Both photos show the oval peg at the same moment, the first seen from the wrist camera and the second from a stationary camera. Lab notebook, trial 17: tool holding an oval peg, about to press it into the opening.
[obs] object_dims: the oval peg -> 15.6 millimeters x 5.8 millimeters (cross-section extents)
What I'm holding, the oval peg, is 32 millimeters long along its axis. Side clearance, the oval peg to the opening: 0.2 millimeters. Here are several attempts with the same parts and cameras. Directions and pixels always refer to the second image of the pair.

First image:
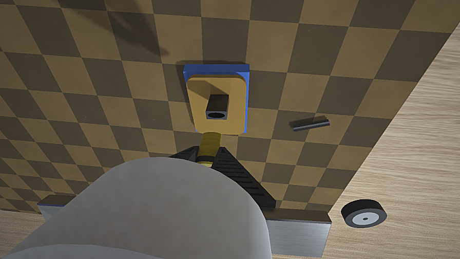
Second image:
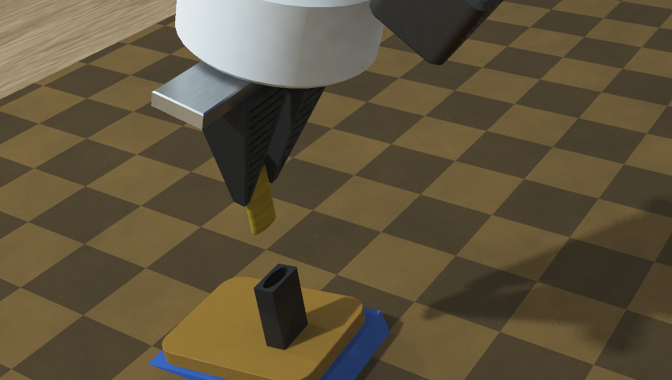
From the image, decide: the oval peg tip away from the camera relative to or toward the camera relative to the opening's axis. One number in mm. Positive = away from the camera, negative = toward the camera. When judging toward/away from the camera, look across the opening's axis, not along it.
0.0
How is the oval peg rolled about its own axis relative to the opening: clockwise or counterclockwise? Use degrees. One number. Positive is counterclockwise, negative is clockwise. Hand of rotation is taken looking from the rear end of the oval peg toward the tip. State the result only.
0
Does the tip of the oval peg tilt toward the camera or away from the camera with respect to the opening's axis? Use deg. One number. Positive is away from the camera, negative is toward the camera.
0
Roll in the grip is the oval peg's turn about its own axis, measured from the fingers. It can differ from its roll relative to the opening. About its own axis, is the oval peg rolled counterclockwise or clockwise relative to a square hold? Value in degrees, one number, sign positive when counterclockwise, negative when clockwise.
0
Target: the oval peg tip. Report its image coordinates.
(264, 226)
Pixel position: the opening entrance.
(275, 277)

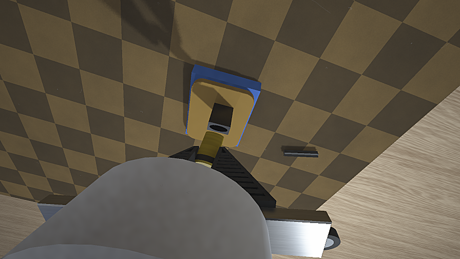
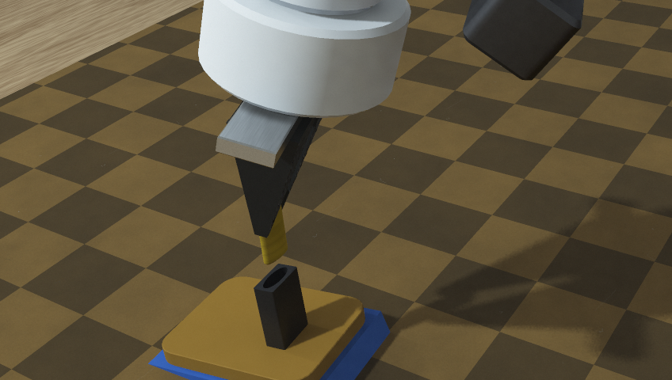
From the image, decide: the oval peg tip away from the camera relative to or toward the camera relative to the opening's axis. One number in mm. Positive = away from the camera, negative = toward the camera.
0.4
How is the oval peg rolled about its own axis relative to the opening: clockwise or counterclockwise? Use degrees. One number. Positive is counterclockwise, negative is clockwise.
-1
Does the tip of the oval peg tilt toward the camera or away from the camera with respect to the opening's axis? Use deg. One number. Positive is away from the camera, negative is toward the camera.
-3
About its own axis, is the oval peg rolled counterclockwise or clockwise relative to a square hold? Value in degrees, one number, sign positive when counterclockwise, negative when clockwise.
-16
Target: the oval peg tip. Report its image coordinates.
(276, 257)
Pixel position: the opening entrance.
(275, 277)

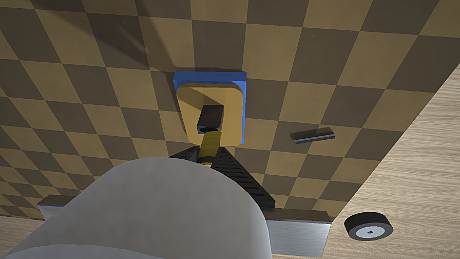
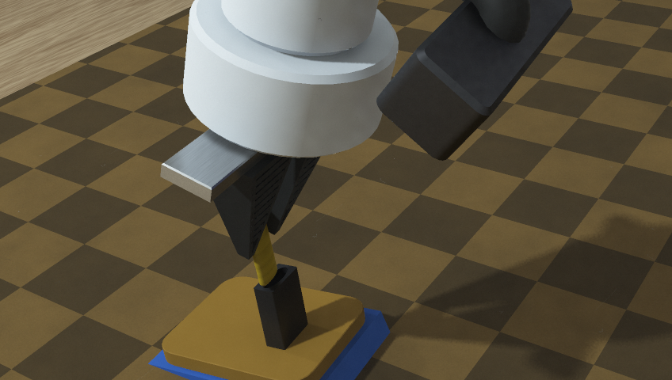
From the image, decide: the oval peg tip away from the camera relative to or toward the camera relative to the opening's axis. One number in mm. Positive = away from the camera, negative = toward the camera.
-3.2
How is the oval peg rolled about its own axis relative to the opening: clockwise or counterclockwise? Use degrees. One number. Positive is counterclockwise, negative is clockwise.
15
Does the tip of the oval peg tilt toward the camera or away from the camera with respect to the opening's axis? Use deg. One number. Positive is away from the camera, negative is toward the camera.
-3
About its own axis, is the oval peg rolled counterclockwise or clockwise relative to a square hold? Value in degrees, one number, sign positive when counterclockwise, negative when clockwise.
15
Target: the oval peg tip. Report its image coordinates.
(269, 277)
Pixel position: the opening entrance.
(275, 277)

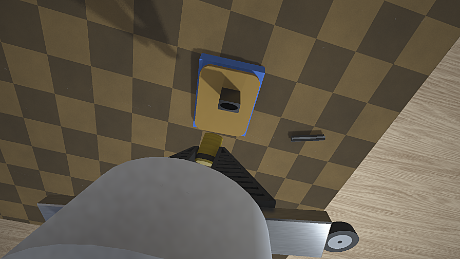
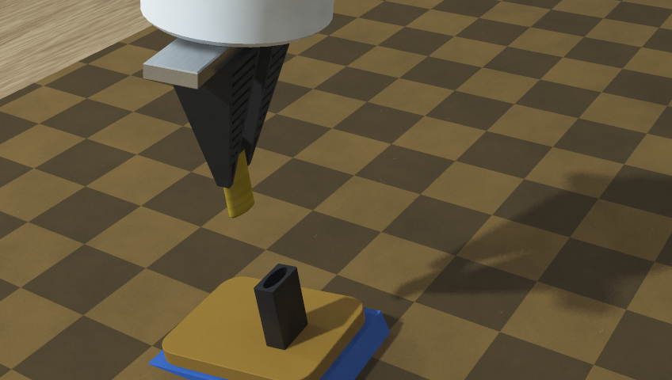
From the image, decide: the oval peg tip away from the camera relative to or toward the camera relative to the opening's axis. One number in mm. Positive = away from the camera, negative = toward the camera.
16.6
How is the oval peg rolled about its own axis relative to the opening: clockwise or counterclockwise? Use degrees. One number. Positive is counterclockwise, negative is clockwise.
-3
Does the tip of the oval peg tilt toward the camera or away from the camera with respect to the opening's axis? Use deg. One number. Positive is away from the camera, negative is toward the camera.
-5
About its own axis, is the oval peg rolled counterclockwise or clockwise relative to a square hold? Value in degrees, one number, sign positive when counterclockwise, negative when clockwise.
-15
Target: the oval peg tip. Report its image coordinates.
(242, 211)
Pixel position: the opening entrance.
(275, 277)
